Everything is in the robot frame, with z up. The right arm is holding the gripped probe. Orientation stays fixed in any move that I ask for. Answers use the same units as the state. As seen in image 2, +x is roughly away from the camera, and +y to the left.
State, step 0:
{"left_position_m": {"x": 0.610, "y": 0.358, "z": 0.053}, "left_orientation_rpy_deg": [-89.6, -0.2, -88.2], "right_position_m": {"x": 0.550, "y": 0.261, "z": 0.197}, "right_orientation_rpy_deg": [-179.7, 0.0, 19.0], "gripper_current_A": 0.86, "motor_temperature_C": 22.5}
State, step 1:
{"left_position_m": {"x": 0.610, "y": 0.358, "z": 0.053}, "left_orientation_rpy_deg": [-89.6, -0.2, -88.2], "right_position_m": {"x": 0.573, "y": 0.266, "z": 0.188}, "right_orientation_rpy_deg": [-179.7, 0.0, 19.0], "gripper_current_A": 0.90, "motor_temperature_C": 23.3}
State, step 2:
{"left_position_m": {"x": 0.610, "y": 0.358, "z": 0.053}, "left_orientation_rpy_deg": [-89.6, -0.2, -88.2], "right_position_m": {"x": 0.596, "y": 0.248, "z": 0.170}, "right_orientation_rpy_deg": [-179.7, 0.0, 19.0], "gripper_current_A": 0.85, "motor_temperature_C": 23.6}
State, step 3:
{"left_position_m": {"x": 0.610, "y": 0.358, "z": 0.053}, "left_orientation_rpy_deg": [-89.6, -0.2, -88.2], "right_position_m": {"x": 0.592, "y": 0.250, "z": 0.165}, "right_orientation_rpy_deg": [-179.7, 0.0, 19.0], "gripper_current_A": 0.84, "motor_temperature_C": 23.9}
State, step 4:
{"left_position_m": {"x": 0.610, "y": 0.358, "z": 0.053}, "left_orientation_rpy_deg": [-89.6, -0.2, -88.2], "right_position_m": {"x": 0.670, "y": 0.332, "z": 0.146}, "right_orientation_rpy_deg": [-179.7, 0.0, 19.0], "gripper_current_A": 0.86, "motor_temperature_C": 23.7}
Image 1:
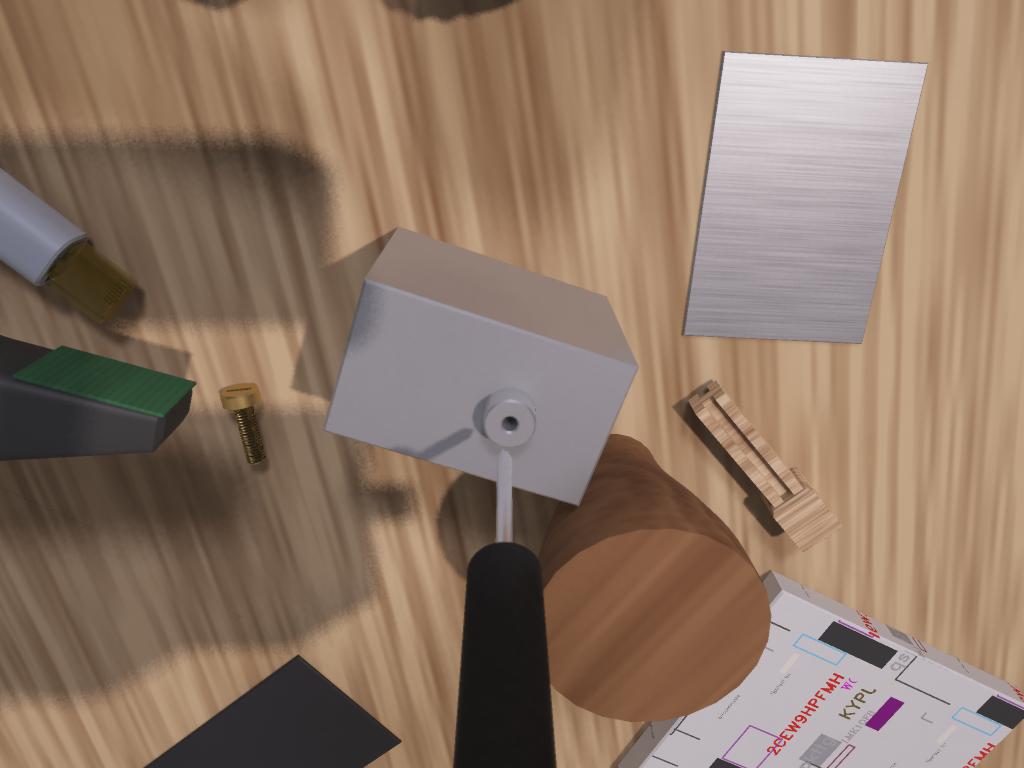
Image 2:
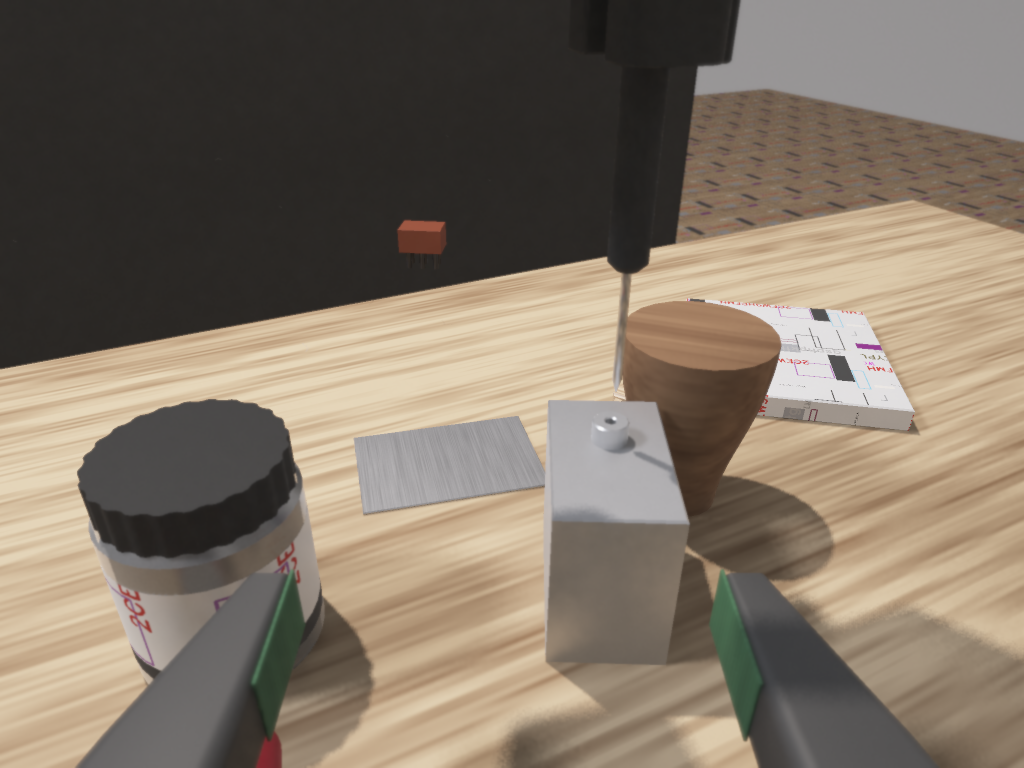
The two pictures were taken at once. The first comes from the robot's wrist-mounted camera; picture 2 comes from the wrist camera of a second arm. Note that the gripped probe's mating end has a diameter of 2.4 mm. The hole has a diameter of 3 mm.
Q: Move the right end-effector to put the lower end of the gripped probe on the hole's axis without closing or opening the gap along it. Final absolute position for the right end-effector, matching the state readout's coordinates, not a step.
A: {"x": 0.671, "y": 0.332, "z": 0.146}
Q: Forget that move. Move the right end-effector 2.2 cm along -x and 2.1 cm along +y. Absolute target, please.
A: {"x": 0.648, "y": 0.353, "z": 0.146}
